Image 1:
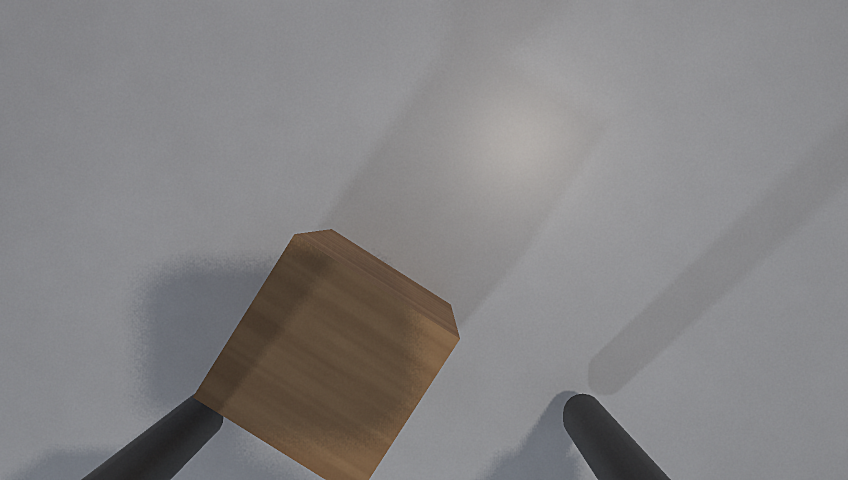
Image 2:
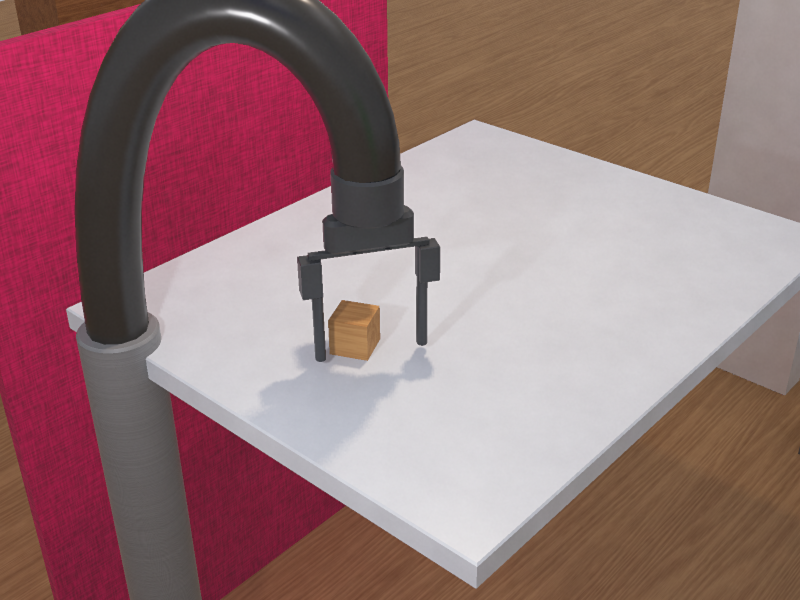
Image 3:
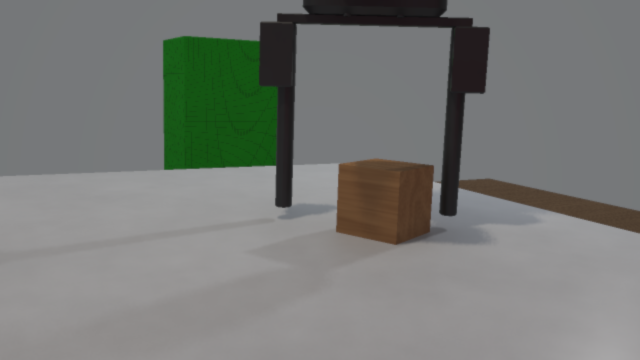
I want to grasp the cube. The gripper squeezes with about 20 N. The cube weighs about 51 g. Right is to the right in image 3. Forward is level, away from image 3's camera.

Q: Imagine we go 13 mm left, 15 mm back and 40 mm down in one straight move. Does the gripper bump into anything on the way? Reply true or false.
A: true
